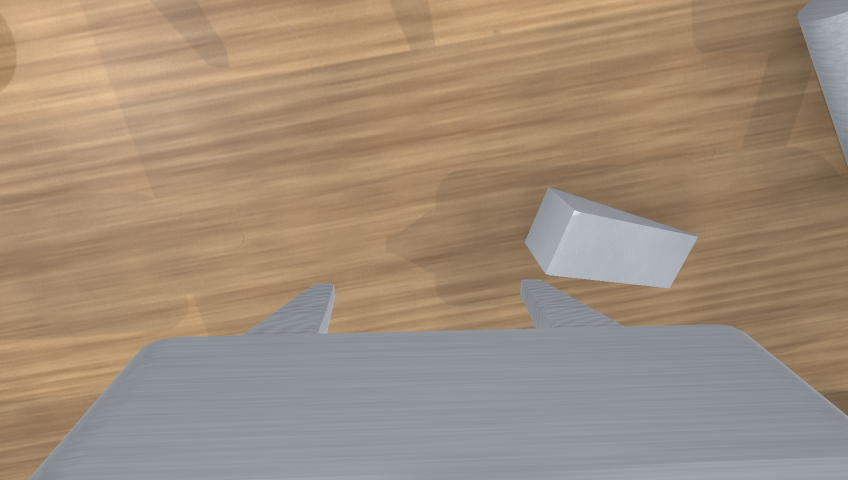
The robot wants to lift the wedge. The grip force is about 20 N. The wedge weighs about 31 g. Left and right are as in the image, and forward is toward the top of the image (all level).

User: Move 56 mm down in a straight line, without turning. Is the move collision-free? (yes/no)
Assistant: no
